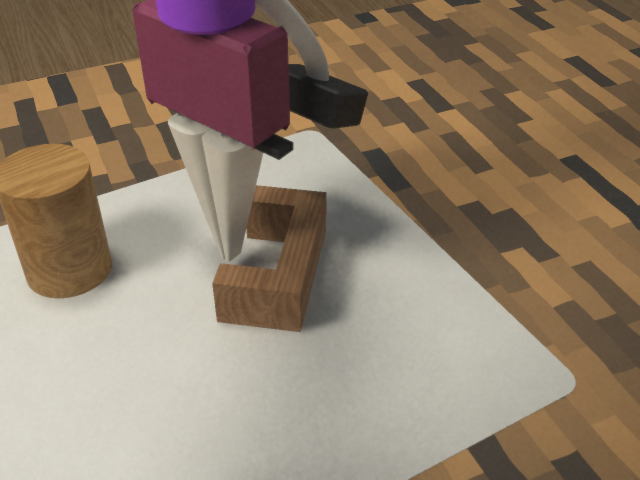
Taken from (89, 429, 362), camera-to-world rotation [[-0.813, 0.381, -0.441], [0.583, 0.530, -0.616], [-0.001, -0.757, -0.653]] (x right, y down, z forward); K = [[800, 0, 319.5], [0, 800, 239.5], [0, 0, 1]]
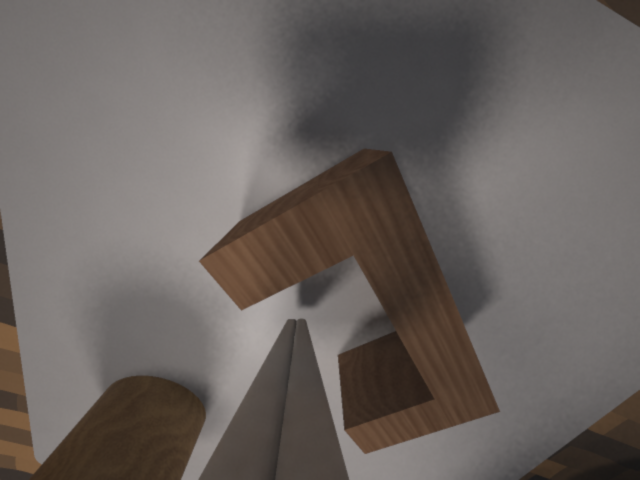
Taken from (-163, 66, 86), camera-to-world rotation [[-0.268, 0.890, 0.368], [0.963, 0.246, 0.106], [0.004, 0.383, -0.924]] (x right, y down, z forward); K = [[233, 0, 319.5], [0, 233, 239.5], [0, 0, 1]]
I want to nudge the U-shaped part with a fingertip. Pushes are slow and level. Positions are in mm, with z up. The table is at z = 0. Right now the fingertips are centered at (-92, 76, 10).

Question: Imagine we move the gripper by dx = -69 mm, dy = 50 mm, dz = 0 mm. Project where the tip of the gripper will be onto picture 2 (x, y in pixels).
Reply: (491, 201)

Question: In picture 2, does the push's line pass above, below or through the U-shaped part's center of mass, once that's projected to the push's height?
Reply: Above it

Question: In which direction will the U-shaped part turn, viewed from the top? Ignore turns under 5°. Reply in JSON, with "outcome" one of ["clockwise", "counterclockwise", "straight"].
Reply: {"outcome": "clockwise"}
